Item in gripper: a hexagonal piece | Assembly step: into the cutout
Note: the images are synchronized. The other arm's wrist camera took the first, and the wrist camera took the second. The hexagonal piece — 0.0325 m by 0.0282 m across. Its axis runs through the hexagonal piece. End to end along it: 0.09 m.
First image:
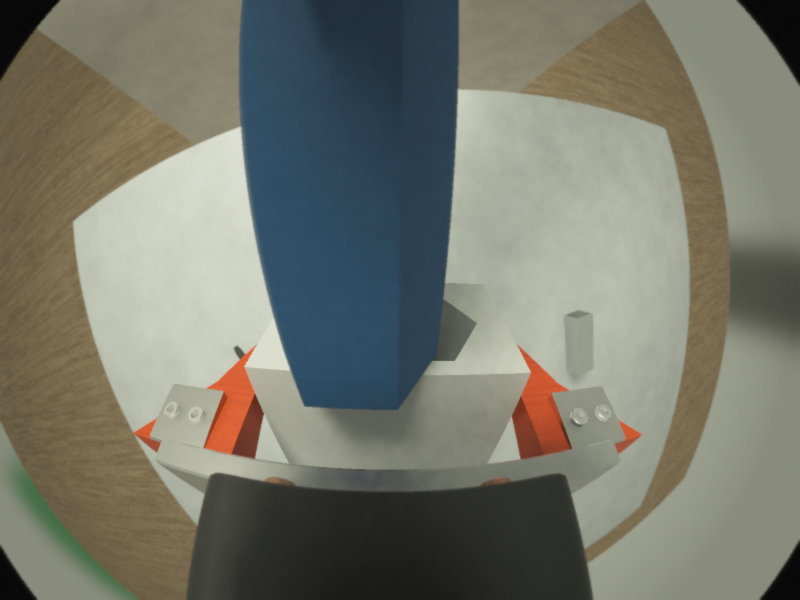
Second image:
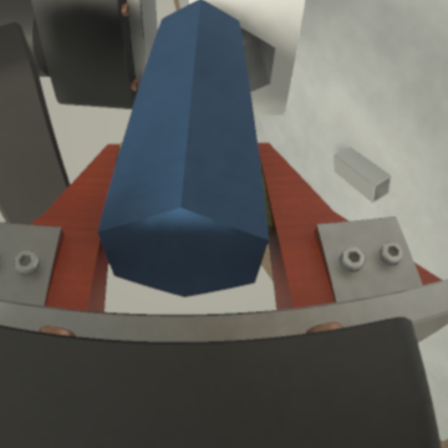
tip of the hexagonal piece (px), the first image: [357, 354]
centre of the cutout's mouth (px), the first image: [412, 322]
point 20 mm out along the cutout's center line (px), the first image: [416, 245]
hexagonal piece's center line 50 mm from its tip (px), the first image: [342, 76]
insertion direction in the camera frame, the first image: [-0.03, 0.85, 0.53]
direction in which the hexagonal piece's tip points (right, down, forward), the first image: [-0.01, 0.83, 0.56]
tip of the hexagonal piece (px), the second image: [200, 39]
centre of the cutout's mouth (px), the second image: [236, 65]
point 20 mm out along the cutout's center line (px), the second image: [241, 94]
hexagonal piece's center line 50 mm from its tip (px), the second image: [193, 123]
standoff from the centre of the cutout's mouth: 1.6 mm
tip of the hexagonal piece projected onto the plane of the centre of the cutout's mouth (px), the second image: [200, 37]
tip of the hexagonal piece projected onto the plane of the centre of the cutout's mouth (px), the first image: [358, 359]
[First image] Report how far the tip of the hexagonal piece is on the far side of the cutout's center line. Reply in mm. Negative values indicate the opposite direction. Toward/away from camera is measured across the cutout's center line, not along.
-14.5
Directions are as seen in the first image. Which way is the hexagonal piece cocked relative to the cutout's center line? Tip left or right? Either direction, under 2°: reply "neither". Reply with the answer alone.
neither
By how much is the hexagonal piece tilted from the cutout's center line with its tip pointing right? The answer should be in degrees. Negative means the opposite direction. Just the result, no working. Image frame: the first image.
+1
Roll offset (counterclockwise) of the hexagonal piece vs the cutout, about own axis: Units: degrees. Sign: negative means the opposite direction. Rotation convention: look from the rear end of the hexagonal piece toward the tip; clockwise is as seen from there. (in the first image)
0
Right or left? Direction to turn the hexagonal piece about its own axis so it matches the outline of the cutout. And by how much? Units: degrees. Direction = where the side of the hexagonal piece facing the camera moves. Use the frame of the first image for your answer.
0°
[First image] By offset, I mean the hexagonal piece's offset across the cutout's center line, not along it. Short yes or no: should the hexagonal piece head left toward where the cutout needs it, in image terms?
No
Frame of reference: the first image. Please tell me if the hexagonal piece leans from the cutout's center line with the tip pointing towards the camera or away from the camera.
away
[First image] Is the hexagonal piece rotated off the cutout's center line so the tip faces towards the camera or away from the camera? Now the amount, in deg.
away, 2°
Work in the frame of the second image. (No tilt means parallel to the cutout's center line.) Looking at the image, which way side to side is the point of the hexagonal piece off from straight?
Right
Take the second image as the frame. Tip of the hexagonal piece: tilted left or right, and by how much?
Right by 2°
